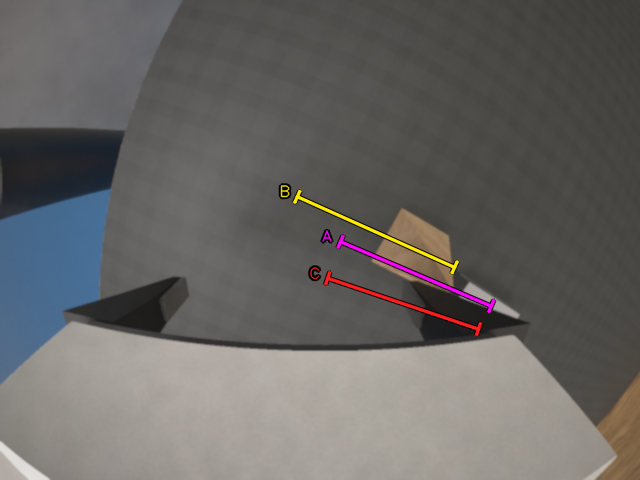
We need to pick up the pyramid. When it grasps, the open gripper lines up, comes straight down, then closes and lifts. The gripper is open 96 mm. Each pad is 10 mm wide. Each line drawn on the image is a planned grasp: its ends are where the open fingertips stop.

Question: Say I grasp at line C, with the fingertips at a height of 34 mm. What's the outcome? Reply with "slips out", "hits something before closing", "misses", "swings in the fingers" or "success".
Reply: misses
